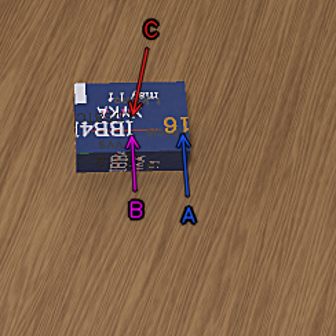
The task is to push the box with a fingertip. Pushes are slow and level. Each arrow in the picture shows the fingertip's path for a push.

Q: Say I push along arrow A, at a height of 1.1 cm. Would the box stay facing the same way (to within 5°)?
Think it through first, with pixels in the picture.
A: The push goes from (187, 195) to (182, 135).
In the picture, it goes mostly up.
The center of mass is at (130, 127).
The push's line passes right of the center of mass.
Pushing up, right of the center of mass, turns it counterclockwise.
Answer: No
